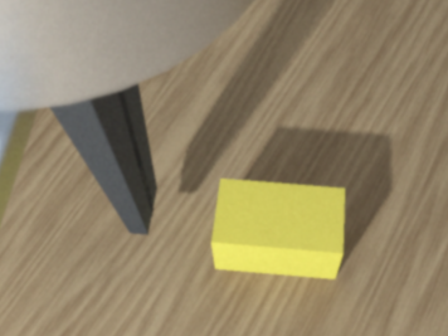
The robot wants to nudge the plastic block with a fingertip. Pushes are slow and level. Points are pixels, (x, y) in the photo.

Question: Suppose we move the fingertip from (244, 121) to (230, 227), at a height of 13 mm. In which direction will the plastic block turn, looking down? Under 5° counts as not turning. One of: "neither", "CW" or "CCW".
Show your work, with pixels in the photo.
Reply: In the photo, it goes mostly down.
The center of mass is at (278, 229). Projected to the push's height, it's at (279, 224).
The push's line passes left of the center of mass.
Pushing down, left of the center of mass, turns it counterclockwise.
Answer: CCW
